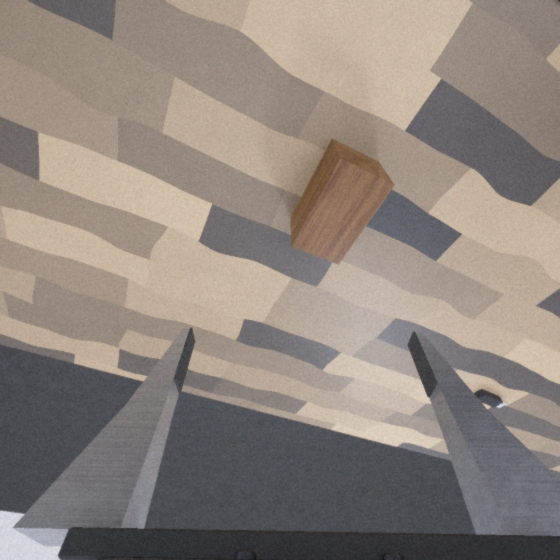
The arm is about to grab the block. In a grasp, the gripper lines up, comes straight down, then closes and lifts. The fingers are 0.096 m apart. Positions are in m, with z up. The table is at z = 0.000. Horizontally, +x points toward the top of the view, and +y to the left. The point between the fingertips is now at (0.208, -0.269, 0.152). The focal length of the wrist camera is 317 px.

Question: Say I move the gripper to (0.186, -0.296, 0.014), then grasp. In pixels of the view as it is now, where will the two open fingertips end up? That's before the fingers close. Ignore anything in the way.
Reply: (269, 225) and (385, 227)

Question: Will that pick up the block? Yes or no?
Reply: Yes

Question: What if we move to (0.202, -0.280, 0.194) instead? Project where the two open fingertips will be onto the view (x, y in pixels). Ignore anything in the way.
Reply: (202, 434) and (475, 439)

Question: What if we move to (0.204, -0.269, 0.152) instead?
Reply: (195, 339) and (407, 343)
